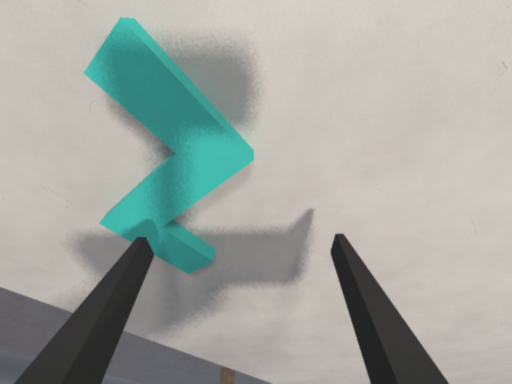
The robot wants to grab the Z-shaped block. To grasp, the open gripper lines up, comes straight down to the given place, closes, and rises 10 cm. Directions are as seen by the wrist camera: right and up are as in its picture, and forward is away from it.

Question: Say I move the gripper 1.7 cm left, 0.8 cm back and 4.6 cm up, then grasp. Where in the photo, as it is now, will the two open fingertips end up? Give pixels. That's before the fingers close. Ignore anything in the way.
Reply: (106, 153) and (301, 148)

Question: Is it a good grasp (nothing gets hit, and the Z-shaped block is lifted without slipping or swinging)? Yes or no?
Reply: Yes
